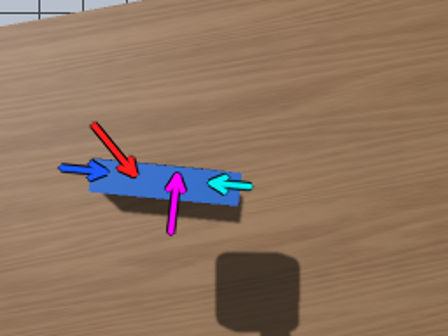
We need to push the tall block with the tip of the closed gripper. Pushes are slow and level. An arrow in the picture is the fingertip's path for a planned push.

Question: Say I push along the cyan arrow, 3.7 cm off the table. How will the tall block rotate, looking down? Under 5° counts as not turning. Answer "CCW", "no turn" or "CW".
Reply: no turn
